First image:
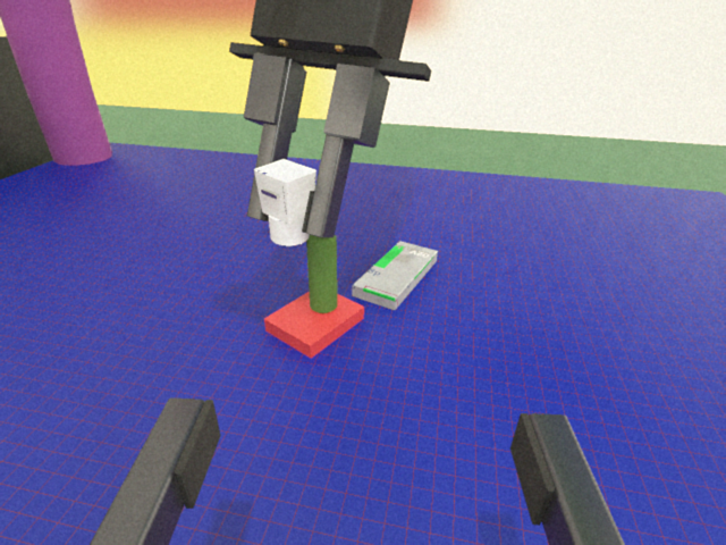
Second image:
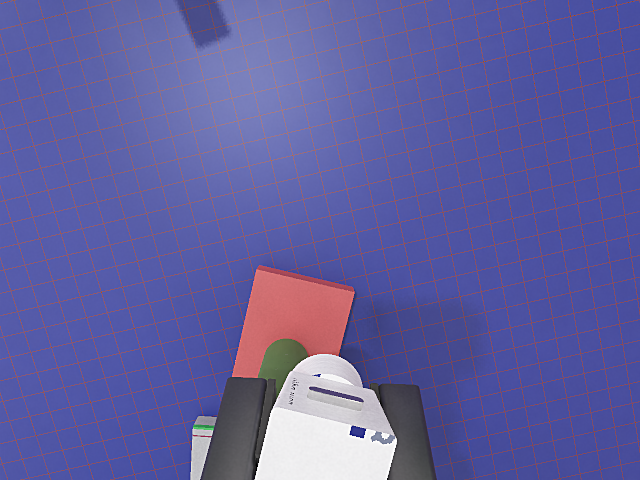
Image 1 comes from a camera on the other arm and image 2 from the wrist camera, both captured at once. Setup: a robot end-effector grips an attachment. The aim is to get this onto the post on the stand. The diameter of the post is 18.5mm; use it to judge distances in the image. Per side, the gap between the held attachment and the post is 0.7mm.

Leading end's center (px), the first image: [290, 236]
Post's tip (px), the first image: [321, 234]
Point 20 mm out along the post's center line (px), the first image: [320, 204]
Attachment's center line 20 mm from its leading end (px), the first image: [287, 205]
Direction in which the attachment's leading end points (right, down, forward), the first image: [-0.03, 0.83, 0.56]
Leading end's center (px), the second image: [324, 390]
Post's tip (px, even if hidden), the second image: [274, 425]
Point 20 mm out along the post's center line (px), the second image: [267, 466]
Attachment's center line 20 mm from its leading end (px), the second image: [323, 423]
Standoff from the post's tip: 0.7 mm
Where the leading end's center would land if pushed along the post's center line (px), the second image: [324, 389]
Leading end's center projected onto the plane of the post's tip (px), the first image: [290, 237]
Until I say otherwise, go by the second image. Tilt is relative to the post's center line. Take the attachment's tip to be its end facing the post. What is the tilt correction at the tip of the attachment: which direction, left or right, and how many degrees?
Left, 1.8°
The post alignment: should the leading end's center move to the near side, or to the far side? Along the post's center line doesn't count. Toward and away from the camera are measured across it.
Far side
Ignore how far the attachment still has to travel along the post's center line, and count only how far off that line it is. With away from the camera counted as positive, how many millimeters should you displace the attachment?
12.4 mm
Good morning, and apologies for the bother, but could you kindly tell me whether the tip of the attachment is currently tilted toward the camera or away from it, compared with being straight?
Away
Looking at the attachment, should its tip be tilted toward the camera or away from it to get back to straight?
toward
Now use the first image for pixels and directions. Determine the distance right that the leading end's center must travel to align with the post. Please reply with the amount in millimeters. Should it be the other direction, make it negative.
18.6
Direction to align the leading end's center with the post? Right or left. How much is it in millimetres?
18.6 mm right
